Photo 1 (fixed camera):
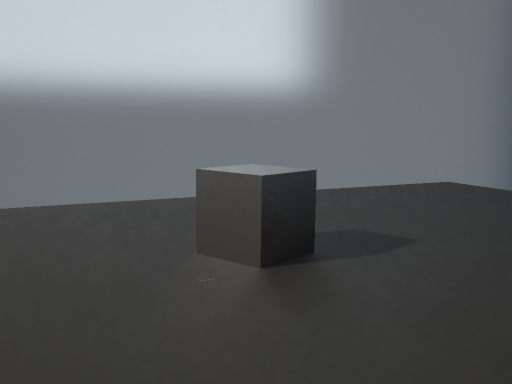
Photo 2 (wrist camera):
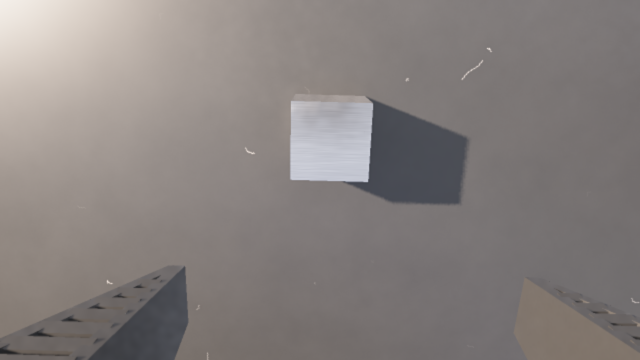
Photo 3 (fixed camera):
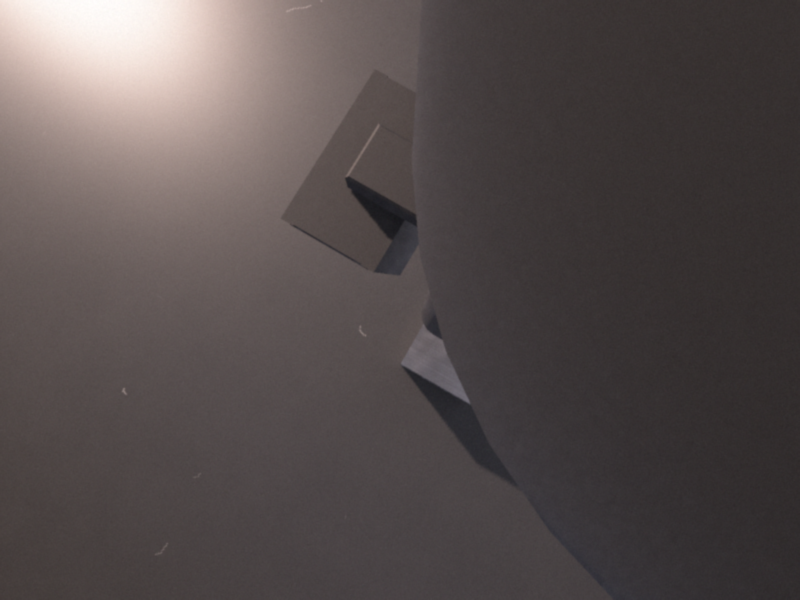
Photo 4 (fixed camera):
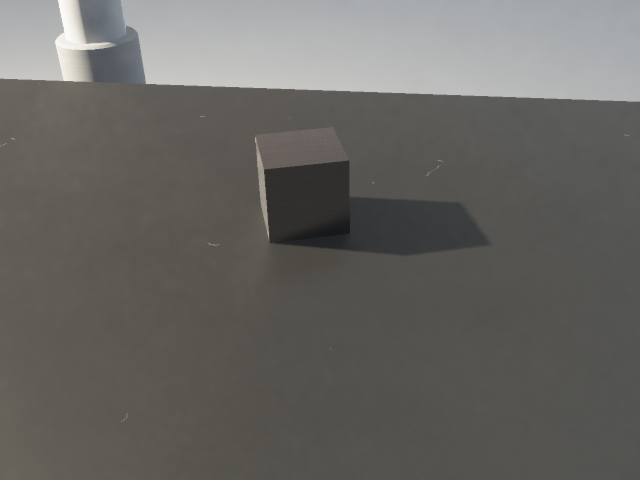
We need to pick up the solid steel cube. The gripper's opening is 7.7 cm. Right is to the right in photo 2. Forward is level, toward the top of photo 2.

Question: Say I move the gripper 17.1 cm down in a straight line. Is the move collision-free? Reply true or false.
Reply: true
